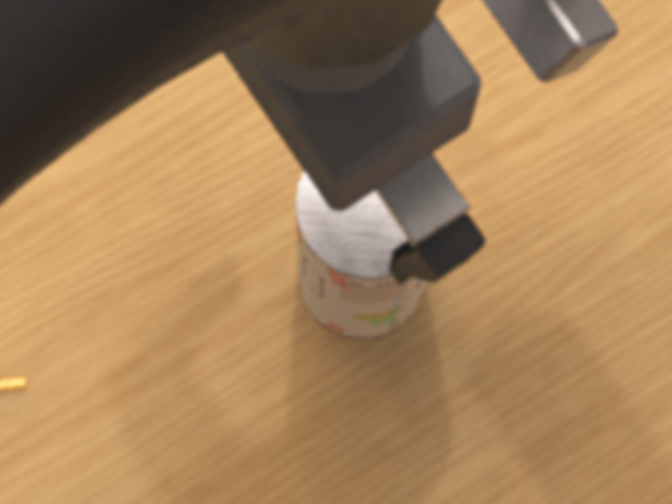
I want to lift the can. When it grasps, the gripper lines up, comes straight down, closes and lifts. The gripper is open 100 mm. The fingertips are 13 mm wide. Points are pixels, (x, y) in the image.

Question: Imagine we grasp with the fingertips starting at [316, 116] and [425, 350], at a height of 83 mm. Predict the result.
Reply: It's held firmly, and lifts cleanly.
